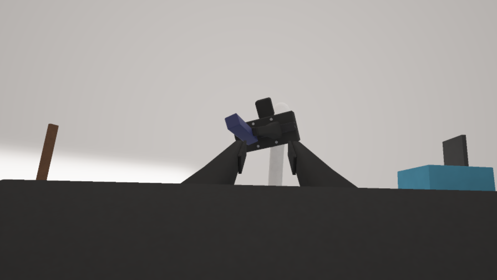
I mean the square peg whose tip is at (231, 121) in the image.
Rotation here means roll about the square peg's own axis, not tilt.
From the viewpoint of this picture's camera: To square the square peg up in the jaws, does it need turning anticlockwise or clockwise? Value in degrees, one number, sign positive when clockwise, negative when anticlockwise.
11
